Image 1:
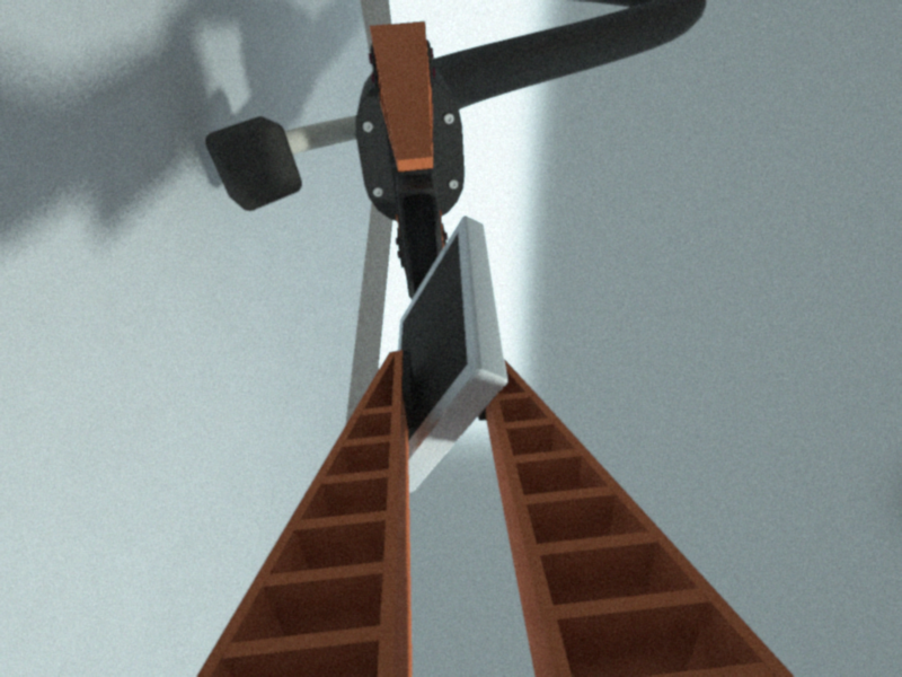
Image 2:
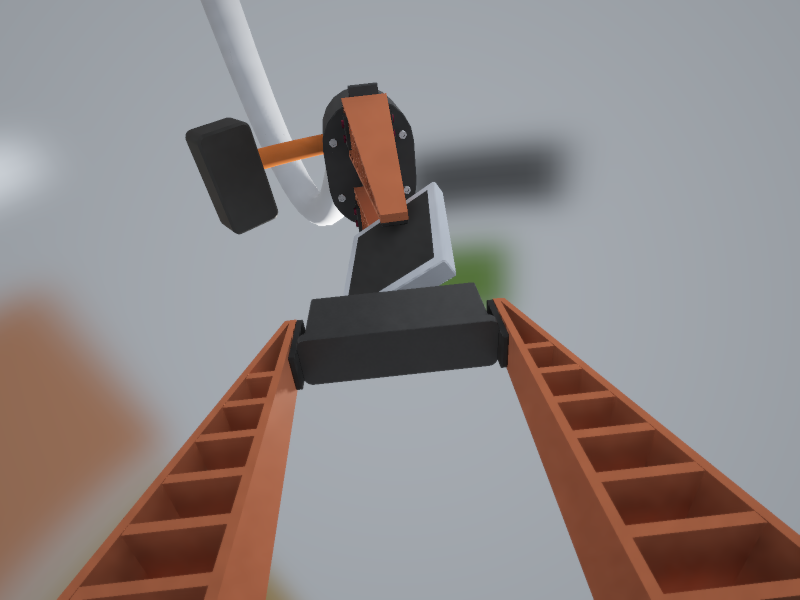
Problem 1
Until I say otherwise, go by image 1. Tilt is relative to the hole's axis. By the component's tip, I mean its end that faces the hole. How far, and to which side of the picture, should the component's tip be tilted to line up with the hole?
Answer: 5° to the left
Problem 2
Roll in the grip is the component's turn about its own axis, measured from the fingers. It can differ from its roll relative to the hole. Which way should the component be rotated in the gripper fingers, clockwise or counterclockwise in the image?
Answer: Counterclockwise
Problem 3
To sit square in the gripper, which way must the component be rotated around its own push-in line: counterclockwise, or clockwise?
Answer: It must be rotated counterclockwise, by 32 degrees.
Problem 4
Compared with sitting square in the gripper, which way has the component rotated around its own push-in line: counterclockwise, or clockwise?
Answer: It has rotated clockwise, by 32 degrees.
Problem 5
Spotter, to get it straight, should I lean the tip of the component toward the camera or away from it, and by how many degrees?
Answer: Away from the camera, 4°
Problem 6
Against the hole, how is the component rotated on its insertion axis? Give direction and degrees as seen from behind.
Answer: Clockwise 32°
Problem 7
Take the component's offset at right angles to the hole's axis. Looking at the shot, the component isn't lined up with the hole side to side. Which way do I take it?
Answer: Left
